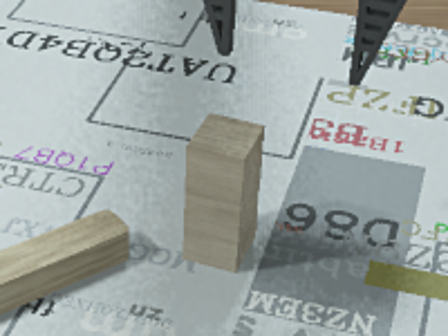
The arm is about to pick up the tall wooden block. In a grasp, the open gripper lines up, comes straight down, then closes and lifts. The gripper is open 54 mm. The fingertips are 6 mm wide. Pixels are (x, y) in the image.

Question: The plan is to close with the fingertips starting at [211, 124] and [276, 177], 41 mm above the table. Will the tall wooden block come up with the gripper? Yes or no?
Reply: No
